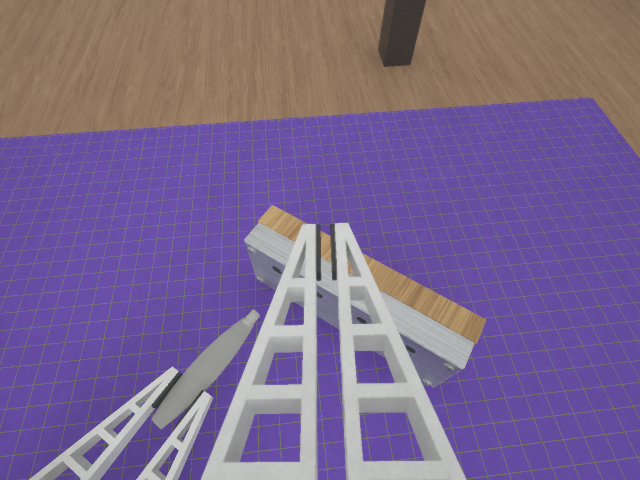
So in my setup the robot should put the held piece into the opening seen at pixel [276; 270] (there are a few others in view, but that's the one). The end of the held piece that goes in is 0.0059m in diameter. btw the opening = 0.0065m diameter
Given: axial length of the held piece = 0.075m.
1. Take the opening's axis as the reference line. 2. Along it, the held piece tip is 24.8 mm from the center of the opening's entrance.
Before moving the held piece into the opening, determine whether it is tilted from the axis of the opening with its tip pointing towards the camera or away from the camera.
Towards
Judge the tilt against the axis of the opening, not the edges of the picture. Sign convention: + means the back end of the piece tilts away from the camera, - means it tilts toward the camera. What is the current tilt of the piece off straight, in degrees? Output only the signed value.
+2
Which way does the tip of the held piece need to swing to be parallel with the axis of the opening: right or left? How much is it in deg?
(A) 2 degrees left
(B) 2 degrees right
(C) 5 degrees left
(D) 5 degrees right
C
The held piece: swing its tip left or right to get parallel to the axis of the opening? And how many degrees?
5 degrees left
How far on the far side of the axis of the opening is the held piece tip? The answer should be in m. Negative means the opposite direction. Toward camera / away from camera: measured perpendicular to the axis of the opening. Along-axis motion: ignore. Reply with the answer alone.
+0.0113
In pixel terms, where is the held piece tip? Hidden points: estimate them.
(256, 312)
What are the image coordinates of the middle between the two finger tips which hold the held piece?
(192, 381)
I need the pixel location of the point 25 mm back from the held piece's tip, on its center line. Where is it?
(226, 346)
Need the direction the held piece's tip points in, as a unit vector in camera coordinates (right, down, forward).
[0.62, -0.67, 0.41]
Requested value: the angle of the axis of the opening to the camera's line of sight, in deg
71
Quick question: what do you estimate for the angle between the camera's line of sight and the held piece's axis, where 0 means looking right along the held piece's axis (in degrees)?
80
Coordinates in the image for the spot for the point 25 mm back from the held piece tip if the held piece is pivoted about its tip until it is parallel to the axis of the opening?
(229, 348)
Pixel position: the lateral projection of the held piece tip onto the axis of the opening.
(251, 303)
